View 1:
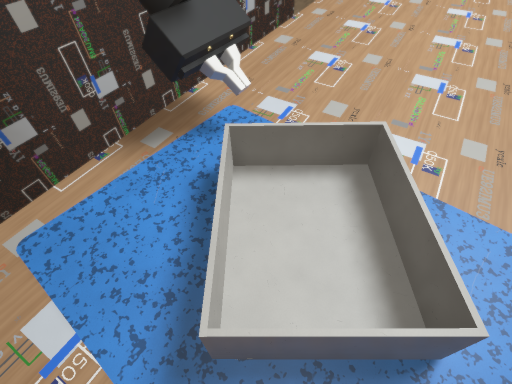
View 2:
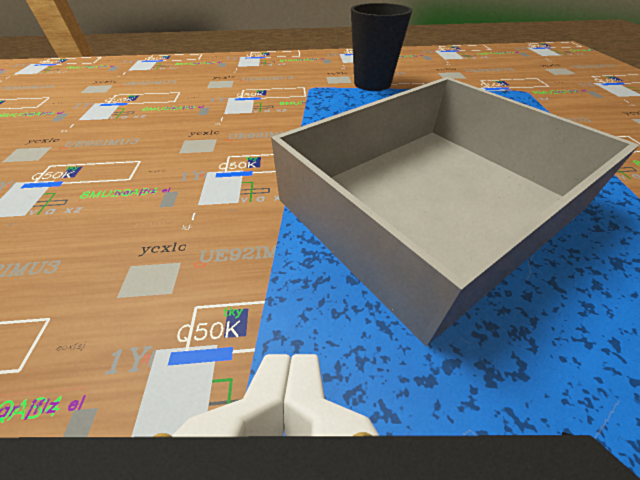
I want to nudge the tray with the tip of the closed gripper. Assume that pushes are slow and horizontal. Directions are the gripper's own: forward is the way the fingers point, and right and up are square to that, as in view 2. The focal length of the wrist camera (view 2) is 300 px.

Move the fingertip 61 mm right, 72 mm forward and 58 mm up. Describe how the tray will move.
It slides along with almost no turn.

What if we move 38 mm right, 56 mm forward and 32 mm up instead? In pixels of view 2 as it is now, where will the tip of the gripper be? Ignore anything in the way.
(374, 249)

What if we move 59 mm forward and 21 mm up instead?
(301, 268)
